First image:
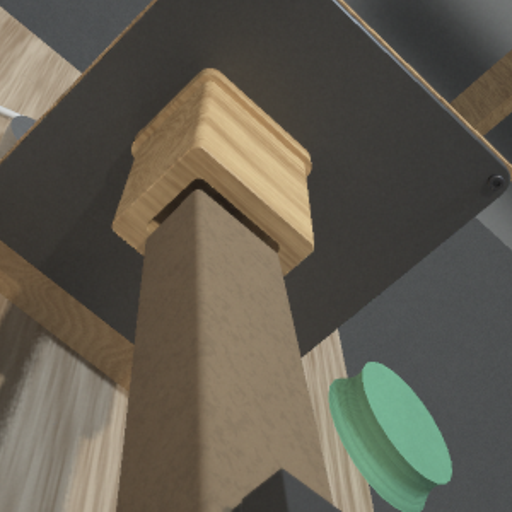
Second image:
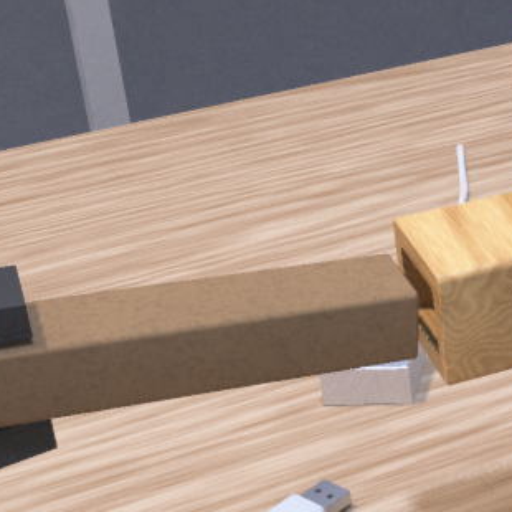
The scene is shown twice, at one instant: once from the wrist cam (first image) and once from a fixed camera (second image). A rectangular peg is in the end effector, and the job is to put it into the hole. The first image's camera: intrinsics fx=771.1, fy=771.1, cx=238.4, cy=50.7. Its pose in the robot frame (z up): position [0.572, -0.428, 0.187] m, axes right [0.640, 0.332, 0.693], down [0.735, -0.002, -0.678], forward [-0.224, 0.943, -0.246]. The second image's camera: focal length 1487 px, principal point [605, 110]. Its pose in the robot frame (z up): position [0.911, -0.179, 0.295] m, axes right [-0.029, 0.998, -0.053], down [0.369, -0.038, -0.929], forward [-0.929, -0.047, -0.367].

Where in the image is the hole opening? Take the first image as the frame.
[213, 237]
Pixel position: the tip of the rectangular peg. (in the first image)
[212, 248]
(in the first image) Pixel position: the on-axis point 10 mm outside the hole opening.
[210, 260]
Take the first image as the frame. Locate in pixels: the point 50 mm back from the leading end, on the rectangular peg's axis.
[220, 385]
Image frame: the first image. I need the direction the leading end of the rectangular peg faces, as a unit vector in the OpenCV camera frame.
[-0.06, -0.25, 0.97]
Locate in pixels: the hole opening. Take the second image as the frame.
[419, 300]
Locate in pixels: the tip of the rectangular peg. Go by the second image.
[403, 304]
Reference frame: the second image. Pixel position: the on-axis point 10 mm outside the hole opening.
[383, 309]
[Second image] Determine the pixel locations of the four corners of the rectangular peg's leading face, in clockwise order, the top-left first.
[389, 254], [418, 294], [418, 356], [389, 313]
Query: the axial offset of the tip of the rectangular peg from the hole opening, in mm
5 mm
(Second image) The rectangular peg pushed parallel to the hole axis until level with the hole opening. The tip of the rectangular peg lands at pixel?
[419, 300]
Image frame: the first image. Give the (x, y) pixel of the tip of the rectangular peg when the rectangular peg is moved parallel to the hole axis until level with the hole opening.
[213, 237]
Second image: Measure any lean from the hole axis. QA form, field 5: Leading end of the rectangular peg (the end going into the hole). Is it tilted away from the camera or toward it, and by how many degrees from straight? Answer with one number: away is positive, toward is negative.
4°
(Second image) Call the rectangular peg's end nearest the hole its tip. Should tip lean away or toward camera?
toward
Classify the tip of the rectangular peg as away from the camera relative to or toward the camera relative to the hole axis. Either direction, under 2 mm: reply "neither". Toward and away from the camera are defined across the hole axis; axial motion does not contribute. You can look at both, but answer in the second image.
neither
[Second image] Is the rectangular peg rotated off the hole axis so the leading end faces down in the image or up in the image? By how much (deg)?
Down, 5°
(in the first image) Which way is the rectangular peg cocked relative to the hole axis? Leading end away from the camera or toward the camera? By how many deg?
Away, 5°
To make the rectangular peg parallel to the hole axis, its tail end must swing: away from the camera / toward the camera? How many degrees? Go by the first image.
Away, 5°
